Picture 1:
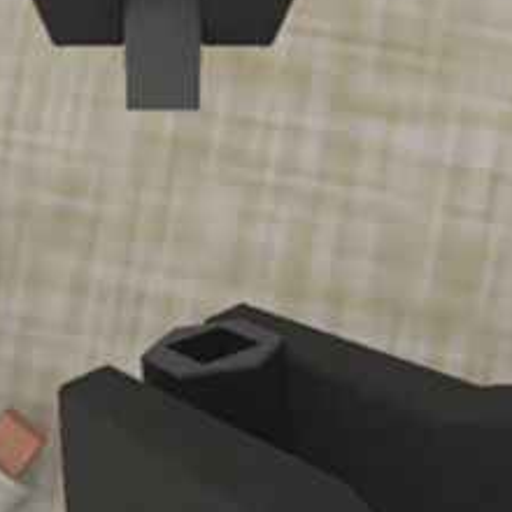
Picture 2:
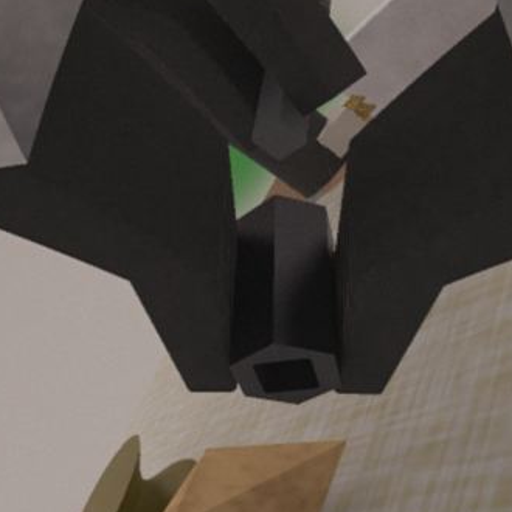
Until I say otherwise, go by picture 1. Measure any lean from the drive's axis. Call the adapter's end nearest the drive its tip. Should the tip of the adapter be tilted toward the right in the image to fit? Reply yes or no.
yes
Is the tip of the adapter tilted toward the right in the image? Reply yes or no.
no
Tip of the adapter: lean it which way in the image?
Right
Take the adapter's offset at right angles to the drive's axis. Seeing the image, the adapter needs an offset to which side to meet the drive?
The left
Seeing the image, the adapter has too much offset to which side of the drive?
The right
